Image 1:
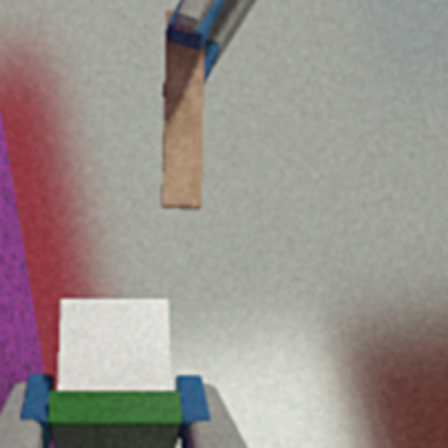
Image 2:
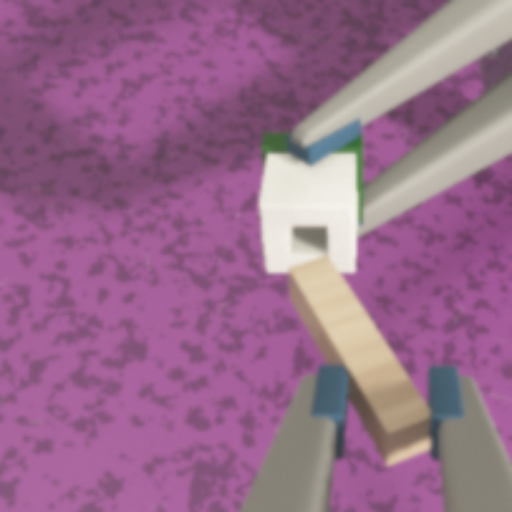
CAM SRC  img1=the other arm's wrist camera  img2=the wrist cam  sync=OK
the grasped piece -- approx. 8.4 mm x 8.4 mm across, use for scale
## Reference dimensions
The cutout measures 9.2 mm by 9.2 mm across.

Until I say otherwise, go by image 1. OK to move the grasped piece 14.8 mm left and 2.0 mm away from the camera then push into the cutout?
Not yet. Swing the grasped piece's rear end 3° left and 27° away from the camera, pivoting on its tip. Then make that move, and guide it straight in.
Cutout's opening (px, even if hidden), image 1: (114, 320)
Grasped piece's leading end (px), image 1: (181, 207)
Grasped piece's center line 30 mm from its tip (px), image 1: (183, 74)
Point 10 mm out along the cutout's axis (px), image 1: (114, 277)
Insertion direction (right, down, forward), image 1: [-0.02, 0.82, -0.57]
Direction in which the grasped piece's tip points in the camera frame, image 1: [-0.03, 0.99, -0.13]
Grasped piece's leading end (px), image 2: (308, 277)
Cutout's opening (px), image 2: (307, 241)
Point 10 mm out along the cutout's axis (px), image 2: (304, 272)
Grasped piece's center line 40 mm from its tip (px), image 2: (400, 425)
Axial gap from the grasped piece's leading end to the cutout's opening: 25.9 mm
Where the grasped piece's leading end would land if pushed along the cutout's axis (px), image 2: (317, 192)
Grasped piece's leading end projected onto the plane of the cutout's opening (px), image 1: (187, 315)

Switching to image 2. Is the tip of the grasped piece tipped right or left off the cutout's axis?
Left

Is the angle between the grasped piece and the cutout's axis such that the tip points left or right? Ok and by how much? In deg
Left, 26°
